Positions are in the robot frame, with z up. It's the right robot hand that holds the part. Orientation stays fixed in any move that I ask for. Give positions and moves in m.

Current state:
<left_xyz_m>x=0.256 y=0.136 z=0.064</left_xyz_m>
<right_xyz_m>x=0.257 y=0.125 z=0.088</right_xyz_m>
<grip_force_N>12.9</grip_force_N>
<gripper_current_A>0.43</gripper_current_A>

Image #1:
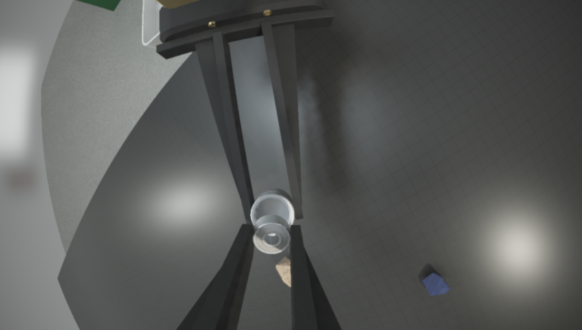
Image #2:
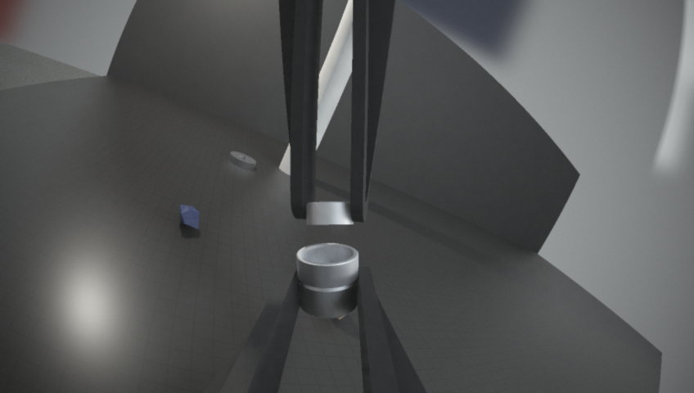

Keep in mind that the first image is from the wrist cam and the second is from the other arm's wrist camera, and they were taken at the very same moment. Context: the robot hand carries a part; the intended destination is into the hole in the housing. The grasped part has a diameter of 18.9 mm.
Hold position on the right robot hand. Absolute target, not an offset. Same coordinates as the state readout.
x=0.257 y=0.125 z=0.088
